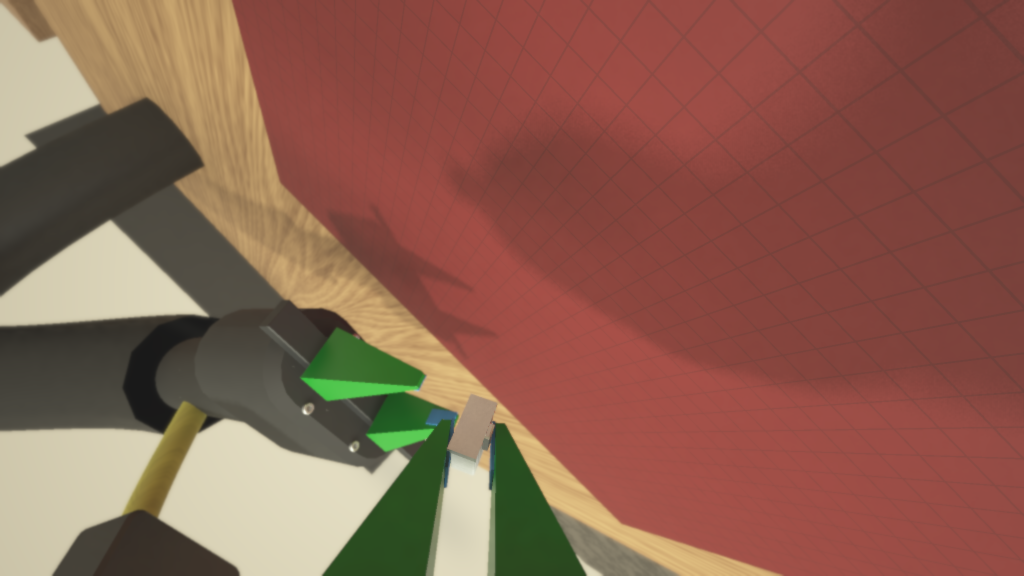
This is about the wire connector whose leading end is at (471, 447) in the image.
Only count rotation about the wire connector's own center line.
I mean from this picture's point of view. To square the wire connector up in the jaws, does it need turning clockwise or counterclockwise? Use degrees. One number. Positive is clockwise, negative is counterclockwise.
-17

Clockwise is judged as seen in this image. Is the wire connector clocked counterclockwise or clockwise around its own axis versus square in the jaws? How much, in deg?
Clockwise, 17°

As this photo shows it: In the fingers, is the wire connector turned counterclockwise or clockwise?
Clockwise
